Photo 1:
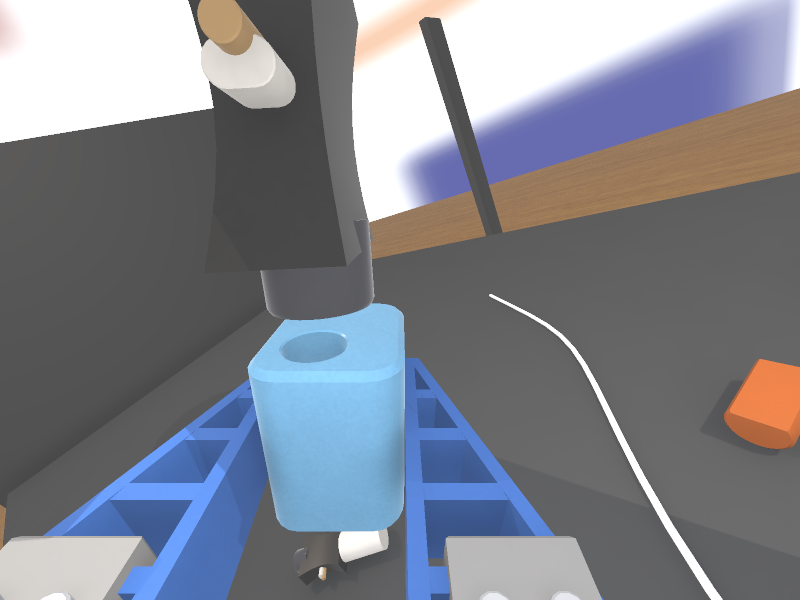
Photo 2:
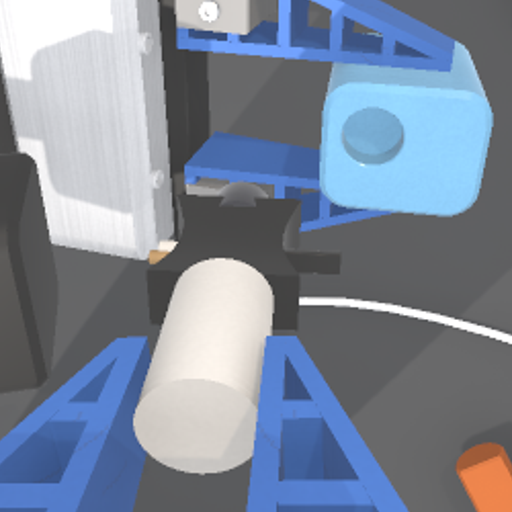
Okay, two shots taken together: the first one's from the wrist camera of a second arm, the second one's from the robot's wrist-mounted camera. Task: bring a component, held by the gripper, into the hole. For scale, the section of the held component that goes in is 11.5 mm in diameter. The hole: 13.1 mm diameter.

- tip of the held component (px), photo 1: [322, 304]
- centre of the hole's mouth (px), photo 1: [315, 344]
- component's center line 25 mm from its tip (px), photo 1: [291, 38]
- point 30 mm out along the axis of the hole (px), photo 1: [298, 188]
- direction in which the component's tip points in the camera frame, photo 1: [0.05, 0.96, 0.26]
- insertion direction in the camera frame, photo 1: [0.00, 0.94, 0.35]
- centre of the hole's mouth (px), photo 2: [372, 138]
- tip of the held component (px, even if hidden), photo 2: [242, 206]
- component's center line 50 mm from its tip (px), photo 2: [206, 385]
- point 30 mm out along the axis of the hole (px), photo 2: [370, 208]
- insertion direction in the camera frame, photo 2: [0.10, -0.49, 0.86]
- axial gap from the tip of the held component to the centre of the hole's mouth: 18.4 mm
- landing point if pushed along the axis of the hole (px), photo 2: [257, 165]
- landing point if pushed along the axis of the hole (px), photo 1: [334, 435]
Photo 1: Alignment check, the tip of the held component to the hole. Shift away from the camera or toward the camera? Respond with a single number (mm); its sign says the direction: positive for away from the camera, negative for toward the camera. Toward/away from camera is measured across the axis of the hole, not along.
26.0
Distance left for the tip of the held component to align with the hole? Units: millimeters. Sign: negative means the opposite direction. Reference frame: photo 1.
1.6
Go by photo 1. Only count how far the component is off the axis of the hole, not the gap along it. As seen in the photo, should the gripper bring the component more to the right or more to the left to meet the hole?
It should bring it more to the left.
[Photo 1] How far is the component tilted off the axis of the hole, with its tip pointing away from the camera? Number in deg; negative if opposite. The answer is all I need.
-6
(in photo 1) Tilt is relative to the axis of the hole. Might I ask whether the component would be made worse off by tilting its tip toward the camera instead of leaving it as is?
Yes
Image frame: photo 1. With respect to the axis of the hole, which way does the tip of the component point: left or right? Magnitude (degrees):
right, 1°
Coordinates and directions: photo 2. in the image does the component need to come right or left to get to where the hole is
right
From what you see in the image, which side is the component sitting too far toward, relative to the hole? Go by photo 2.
The left
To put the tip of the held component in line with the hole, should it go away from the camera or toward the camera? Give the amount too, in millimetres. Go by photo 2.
toward, 12.2 mm
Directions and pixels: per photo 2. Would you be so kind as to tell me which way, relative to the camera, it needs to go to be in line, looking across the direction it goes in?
Toward the camera
